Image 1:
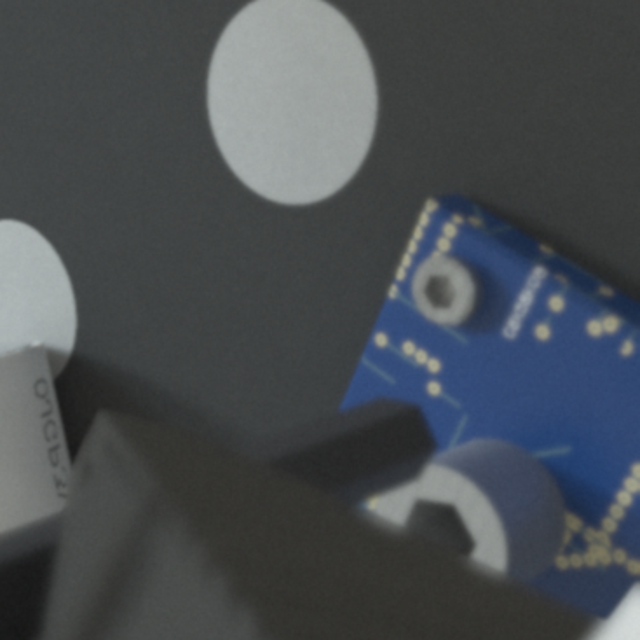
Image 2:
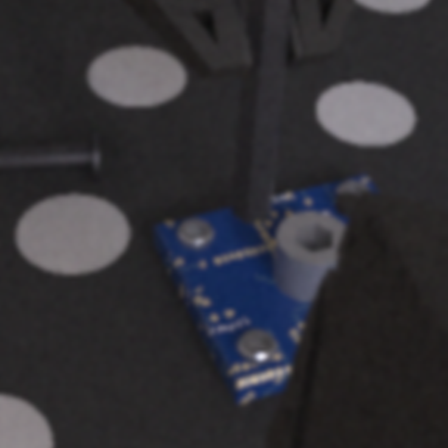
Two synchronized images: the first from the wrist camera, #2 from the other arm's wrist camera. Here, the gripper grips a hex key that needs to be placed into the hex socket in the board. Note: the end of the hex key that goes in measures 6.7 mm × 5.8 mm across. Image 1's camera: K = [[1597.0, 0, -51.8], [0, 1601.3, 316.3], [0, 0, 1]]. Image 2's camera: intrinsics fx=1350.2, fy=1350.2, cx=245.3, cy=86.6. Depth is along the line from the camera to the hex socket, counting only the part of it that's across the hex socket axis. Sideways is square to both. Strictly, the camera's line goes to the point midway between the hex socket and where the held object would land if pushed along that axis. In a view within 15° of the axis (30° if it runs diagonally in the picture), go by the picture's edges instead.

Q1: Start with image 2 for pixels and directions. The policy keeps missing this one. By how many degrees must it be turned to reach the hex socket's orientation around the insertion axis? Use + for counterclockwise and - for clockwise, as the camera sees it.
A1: 5.7°
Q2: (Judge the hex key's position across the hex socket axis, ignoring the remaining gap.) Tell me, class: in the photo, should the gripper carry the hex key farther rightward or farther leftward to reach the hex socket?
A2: It should carry it farther rightward.
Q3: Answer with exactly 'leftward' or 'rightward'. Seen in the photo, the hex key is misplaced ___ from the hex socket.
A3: leftward
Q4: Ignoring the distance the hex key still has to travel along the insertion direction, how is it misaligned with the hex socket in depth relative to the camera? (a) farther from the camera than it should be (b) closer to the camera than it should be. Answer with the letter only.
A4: b
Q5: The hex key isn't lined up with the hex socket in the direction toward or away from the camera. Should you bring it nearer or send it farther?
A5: Farther
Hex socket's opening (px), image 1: x=438, y=537
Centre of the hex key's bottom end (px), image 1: x=403, y=436
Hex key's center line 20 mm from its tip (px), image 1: x=224, y=507
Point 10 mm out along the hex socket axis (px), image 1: x=363, y=572
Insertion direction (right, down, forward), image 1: [0.77, -0.19, 0.61]
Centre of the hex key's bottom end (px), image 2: x=251, y=212
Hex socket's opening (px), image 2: x=314, y=237
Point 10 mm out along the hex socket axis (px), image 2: x=320, y=192
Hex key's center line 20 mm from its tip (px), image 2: x=260, y=113
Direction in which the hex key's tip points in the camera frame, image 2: [-0.06, 0.79, 0.61]
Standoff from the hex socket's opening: 10.8 mm
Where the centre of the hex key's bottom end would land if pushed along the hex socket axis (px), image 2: x=246, y=261
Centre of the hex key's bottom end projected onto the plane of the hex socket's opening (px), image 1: x=485, y=404
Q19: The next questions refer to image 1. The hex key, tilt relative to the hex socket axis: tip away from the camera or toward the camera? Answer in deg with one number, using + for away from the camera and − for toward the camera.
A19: 0.0
